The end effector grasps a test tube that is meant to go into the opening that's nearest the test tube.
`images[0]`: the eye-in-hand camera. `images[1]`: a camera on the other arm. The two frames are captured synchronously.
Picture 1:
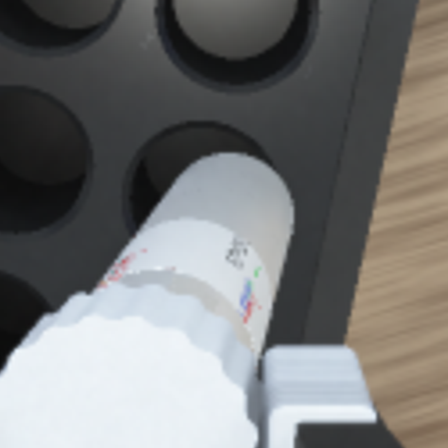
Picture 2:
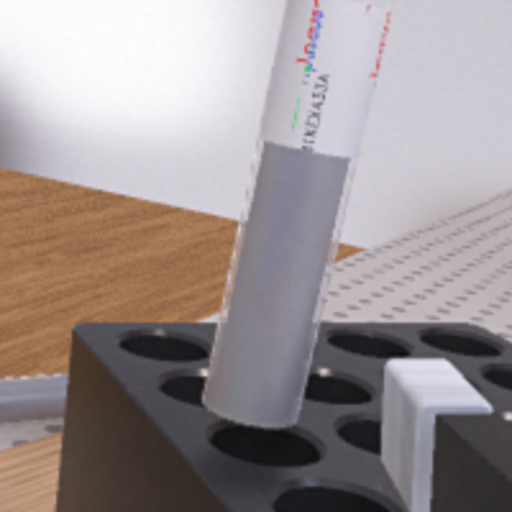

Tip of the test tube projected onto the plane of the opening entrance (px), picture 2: (244, 441)
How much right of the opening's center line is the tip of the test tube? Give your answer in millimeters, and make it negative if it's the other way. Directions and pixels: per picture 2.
-5.2
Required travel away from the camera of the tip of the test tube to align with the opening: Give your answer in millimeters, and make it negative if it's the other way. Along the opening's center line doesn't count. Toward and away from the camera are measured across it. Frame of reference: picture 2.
2.3
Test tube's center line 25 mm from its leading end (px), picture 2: (270, 315)
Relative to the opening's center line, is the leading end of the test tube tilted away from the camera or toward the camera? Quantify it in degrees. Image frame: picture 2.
3° toward
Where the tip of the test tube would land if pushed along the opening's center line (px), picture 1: (229, 207)
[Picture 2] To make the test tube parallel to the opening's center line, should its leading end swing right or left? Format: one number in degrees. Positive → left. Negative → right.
-4
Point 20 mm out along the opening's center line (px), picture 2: (277, 365)
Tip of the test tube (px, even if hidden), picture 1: (230, 214)
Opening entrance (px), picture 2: (266, 440)
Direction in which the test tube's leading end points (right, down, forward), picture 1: [0.09, -0.23, 0.97]
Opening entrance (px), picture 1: (201, 199)
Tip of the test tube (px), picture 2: (248, 413)
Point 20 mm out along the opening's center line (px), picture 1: (199, 219)
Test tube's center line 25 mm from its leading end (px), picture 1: (217, 242)
